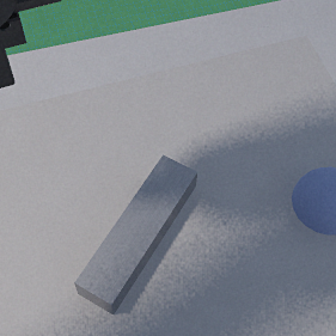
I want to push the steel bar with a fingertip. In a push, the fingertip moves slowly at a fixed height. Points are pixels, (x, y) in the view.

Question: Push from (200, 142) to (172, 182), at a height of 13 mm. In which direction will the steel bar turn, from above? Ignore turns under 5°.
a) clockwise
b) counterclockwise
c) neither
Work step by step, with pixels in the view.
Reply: In the view, it goes mostly down.
The center of mass is at (139, 231).
The push's line passes through the center of mass.
Pushing down, through the center of mass, slides it with almost no turn.
Answer: c
